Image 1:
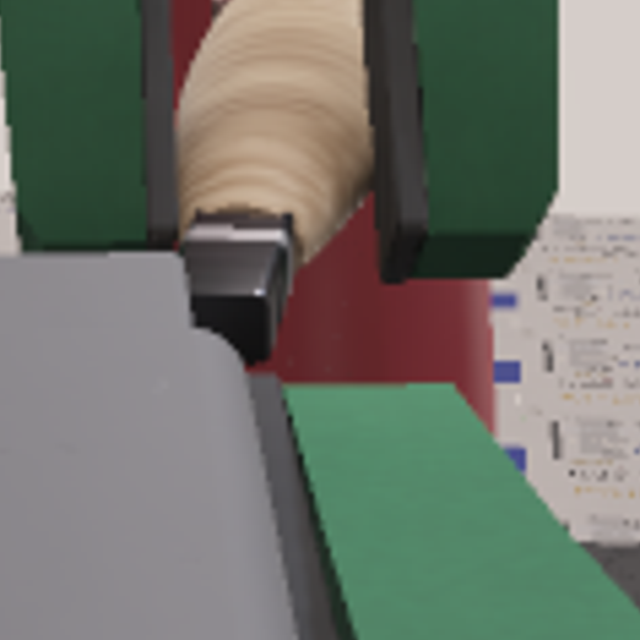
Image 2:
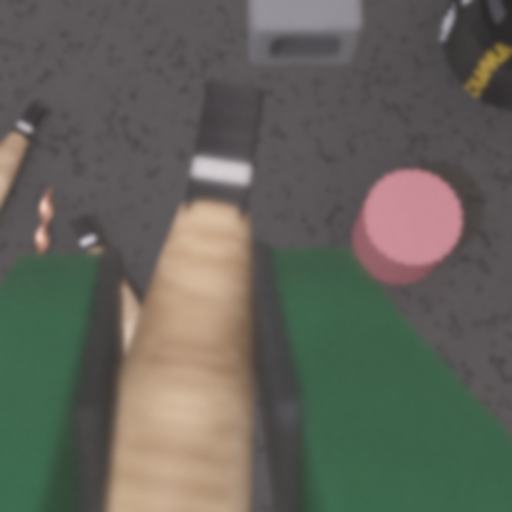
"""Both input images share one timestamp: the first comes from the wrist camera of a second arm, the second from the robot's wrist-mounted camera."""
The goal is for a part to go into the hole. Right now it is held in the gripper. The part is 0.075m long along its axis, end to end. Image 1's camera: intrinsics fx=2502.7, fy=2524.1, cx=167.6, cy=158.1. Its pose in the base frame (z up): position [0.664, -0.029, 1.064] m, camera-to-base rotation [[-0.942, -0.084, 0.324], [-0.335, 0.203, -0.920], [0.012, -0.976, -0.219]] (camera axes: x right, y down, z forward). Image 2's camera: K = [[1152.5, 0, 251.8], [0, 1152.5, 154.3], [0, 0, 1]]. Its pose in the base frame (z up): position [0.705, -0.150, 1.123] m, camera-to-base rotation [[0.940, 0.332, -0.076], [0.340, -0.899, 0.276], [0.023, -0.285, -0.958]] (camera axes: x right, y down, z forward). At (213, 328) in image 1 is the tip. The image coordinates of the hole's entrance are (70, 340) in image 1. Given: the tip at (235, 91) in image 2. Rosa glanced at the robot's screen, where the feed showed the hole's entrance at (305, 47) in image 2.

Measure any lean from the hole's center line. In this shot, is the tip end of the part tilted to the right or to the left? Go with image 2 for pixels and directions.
It's tilted to the right.
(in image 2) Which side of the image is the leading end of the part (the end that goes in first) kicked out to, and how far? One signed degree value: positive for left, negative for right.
-10°
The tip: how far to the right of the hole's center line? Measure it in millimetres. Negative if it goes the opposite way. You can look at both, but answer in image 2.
-5.8
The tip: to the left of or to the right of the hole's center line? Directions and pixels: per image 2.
left
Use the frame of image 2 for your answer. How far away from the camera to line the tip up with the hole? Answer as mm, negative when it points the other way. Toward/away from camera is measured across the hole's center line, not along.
-0.4
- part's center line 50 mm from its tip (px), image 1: (319, 39)
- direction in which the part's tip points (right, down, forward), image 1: [-0.14, 0.27, -0.95]
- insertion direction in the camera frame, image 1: [0.04, 0.28, -0.96]
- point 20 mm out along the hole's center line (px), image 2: (319, 289)
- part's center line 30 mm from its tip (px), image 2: (172, 473)
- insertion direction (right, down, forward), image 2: [-0.04, -0.94, 0.34]
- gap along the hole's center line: 3.4 mm
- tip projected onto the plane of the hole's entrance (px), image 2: (234, 53)
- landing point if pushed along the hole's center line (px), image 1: (218, 358)
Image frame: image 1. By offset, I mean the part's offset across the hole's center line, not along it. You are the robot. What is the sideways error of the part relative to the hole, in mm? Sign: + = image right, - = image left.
+5.6 mm
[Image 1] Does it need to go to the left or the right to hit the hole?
left
